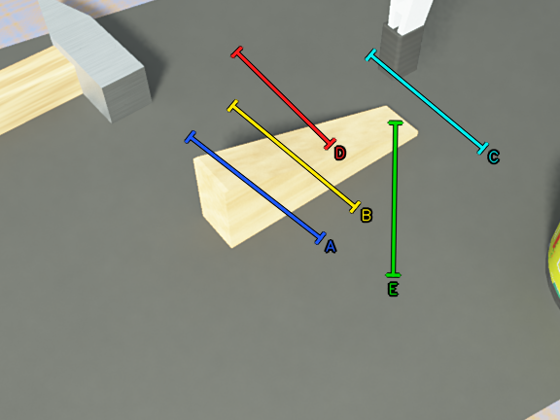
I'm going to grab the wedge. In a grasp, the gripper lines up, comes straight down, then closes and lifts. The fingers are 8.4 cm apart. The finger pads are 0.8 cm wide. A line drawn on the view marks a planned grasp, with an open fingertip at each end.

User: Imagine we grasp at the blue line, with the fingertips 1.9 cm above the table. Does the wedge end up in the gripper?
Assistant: Yes.
